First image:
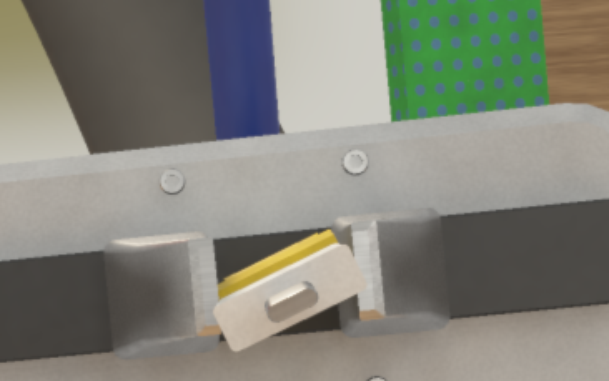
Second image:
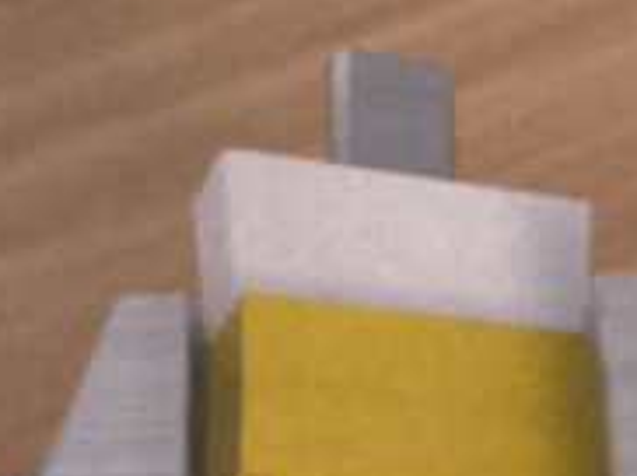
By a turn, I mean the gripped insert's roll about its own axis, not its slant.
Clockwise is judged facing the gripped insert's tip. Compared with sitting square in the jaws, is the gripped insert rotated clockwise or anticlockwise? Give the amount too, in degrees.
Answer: Anticlockwise, 21°
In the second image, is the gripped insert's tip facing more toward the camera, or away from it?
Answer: Away
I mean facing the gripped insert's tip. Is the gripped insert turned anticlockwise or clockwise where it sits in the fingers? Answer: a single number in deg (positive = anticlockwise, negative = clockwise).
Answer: 21
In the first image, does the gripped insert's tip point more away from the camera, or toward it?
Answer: Toward
